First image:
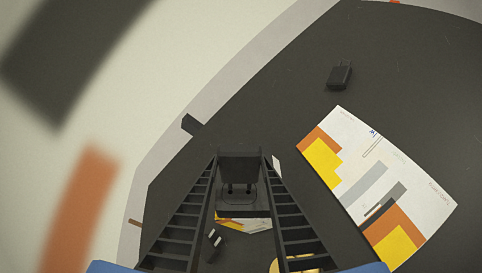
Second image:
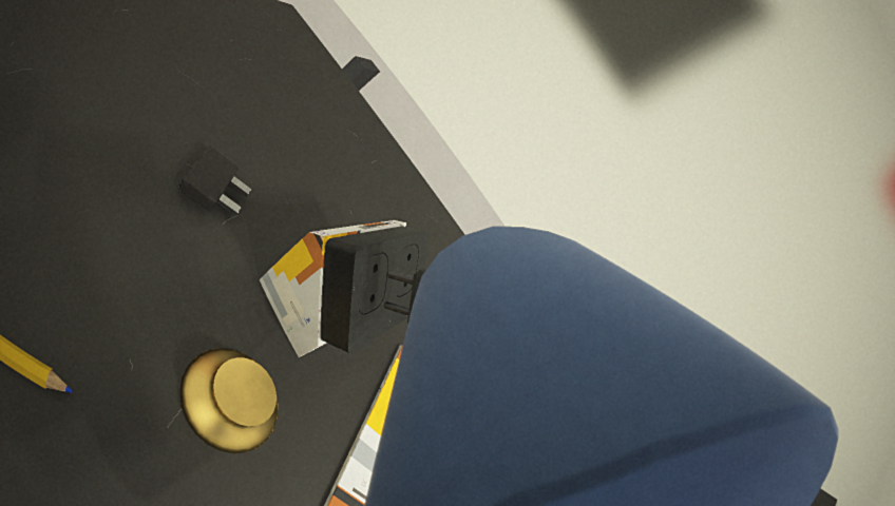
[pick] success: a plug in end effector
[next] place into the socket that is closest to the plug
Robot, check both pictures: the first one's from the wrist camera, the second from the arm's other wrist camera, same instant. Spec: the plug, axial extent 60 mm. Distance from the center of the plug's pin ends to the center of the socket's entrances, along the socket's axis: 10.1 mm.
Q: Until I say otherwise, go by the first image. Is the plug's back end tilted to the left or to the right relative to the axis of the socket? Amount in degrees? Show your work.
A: Tip at [239, 188]
50 mm back along its center line: [239, 156]
If it were straight, that would be at [239, 157]
The difference has a component of 0.3 px to the left
At about 1.24 px/mm, that's 0.3 / 1.24 = 0.2 mm
Its back end leans asin(0.2 / 50) = 0° that way
Answer: 0°

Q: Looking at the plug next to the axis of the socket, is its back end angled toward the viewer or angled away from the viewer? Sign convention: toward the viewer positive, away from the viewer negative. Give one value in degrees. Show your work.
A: If it were straight, the plug would be seen about 30° from end-on
It's seen about 32° from end-on
Its back end leans 32 - 30 = 2° away from the viewer, so its tip points toward the viewer
Answer: -2

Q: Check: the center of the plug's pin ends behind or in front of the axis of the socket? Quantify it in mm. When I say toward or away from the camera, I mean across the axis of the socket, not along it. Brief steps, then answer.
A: The first image: tip at [239, 188], socket at [239, 192]
The second image: tip at [386, 289], socket at [373, 283]
Let g be the gap along the axis, d the offset away from the first image's camera, and s the offset to the right in the first image
s ≈ 0.4 mm
In the first image it looks 3.6 mm out along the axis: 0.48 g + 0.88 d = 3.6
In the second image it looks 8.2 mm out along the axis: 0.87 g + 0.46 d + 0.19 s = 8.2
Solving: g = 10.1 mm, d = -1.4 mm
Answer: In front, 1.4 mm

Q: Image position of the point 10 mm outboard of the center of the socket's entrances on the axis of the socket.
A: [239, 187]

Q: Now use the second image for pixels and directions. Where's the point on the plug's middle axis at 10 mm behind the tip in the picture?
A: [402, 294]

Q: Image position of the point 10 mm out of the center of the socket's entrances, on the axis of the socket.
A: [388, 288]

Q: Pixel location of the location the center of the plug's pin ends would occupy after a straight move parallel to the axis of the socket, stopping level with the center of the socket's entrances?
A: [372, 284]

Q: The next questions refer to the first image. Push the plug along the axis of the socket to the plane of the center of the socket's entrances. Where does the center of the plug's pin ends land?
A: [239, 193]
